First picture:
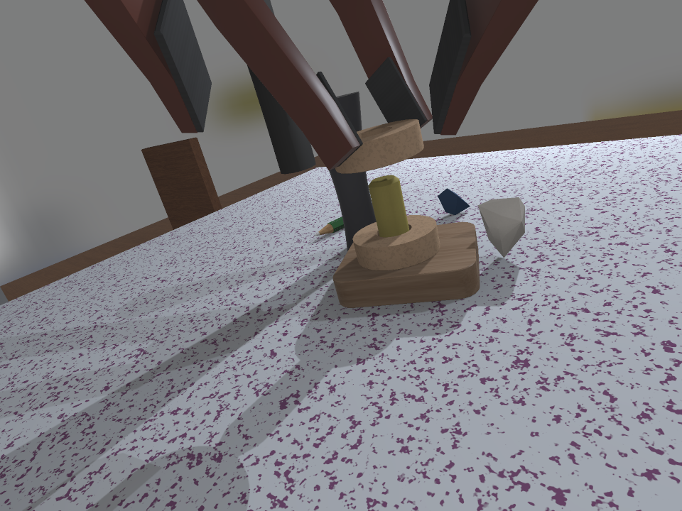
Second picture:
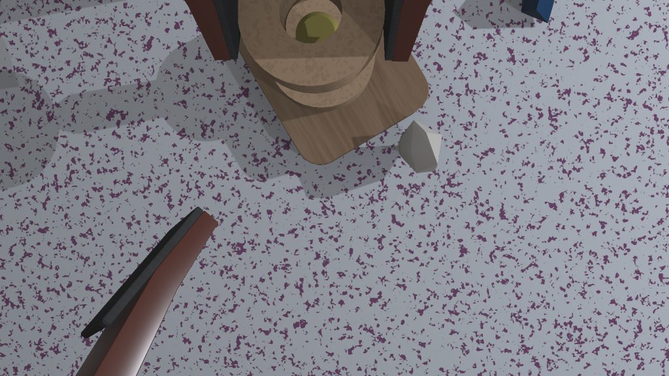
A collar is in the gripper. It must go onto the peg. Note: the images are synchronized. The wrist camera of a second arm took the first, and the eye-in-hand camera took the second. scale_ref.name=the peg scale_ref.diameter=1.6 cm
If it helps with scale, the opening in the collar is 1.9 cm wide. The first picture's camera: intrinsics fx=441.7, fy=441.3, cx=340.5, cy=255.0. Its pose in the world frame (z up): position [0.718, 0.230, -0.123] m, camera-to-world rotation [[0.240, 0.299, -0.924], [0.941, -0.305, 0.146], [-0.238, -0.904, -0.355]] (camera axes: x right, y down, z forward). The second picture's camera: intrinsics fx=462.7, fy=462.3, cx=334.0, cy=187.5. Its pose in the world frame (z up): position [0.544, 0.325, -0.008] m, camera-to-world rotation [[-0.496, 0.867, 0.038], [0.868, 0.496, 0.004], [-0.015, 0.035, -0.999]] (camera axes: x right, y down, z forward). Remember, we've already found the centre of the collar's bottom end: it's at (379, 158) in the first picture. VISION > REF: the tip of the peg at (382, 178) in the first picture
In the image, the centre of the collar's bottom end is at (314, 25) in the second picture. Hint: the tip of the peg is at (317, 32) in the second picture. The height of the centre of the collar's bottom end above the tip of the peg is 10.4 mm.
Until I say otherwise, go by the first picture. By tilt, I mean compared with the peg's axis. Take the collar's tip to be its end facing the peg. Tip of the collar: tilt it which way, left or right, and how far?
2° to the left
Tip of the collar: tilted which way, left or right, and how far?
2° to the right
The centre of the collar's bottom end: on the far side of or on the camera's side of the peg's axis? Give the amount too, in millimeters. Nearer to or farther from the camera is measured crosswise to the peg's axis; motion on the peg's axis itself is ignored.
1 mm to the camera's side
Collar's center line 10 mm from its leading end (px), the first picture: (374, 138)
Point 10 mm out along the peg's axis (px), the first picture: (378, 159)
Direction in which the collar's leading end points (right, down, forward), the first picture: [0.27, 0.89, 0.37]
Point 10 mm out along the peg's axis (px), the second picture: (316, 23)
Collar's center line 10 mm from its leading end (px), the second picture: (311, 14)
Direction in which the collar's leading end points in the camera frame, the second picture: [0.05, -0.02, 1.00]
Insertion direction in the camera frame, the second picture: [0.02, -0.03, 1.00]
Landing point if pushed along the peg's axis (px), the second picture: (316, 35)
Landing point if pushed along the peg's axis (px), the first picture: (383, 178)
